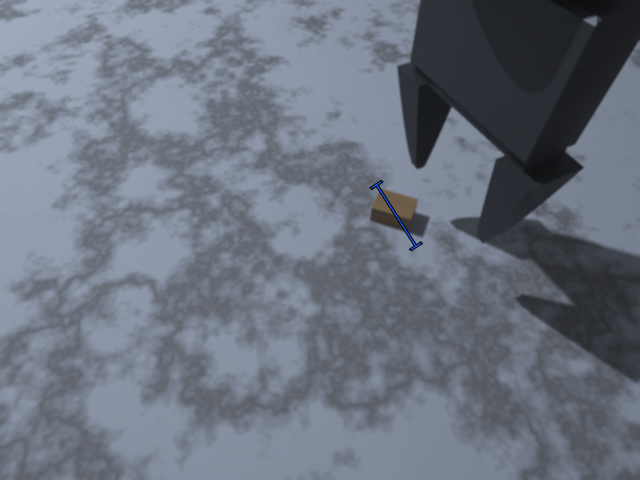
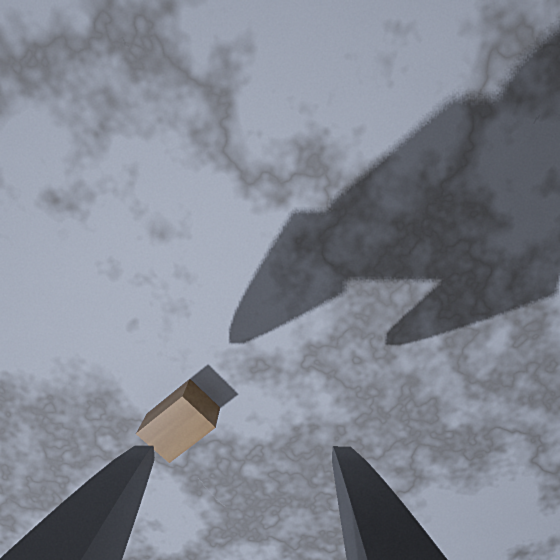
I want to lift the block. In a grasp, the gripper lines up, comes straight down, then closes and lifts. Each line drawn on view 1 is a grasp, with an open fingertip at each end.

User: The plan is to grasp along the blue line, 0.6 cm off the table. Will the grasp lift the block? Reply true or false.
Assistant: true
